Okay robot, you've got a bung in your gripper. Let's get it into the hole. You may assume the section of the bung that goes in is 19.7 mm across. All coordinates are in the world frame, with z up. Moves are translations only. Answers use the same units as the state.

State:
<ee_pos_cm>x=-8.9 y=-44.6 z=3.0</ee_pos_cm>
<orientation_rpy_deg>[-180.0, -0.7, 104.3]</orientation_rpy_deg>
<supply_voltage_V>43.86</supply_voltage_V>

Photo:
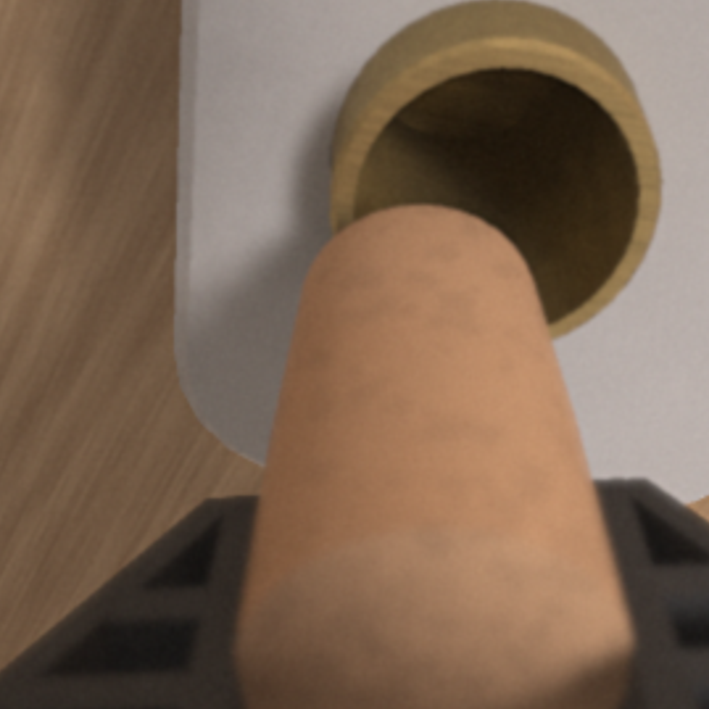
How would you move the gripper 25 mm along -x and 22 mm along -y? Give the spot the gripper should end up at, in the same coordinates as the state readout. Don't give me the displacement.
x=-11.4 y=-46.8 z=3.0
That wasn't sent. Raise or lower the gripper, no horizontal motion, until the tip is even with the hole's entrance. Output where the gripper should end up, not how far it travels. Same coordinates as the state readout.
x=-8.9 y=-44.6 z=2.9
